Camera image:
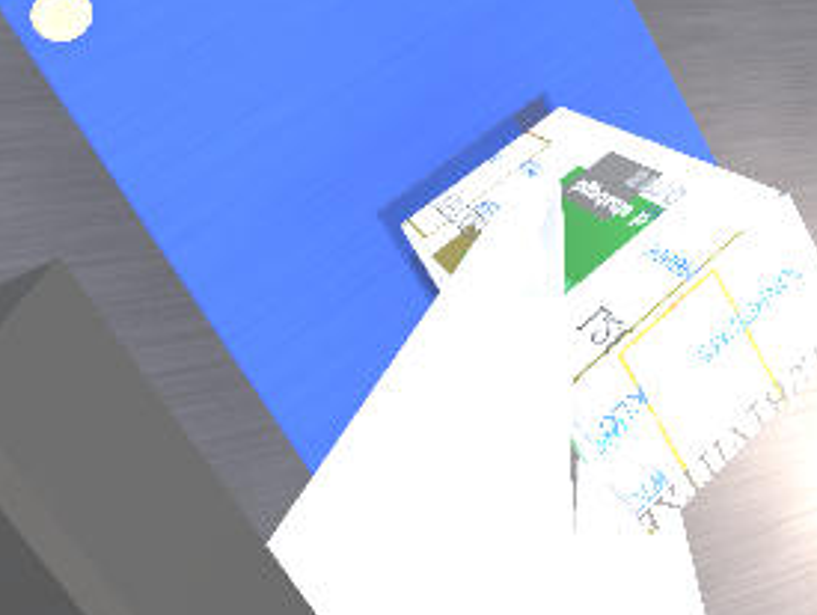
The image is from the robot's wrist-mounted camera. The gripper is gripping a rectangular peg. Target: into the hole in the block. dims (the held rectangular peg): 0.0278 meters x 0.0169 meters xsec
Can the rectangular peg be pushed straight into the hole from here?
Yes. It's lined up and straight, so slide it straight in.

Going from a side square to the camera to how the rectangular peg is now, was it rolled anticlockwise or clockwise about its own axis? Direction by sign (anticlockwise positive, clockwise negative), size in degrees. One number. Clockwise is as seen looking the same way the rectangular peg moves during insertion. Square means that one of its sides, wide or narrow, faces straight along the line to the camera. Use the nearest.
-22

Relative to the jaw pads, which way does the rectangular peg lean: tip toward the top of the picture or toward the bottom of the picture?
down
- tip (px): [511, 211]
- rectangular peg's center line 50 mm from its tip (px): [710, 349]
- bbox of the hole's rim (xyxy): [382, 97, 594, 311]
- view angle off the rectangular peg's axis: 27°
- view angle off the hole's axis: 26°
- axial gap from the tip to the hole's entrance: 6.4 mm
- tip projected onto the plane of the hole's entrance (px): [495, 200]
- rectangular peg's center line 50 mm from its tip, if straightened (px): [710, 349]
